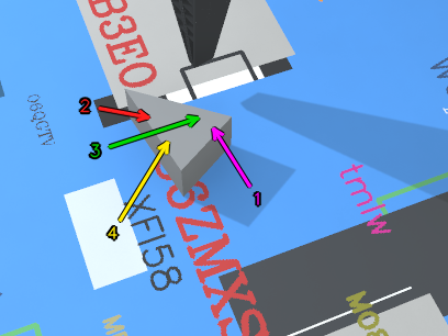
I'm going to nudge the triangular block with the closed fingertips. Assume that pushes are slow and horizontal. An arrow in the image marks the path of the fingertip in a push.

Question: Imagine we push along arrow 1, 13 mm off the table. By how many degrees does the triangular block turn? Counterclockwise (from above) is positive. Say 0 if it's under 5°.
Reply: 23
